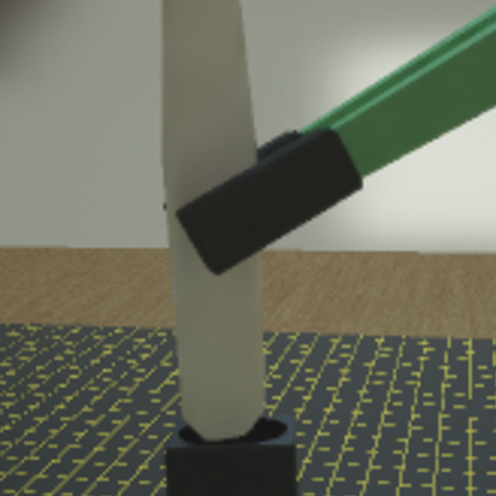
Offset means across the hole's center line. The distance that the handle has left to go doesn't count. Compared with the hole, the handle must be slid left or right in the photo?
Right

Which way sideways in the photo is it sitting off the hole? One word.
left

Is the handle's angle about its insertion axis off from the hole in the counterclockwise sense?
Yes.

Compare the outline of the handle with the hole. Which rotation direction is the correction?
Clockwise

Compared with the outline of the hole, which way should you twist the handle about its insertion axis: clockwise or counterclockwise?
Twist it clockwise.

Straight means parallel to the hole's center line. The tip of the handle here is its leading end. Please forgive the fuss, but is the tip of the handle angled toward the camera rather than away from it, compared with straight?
No
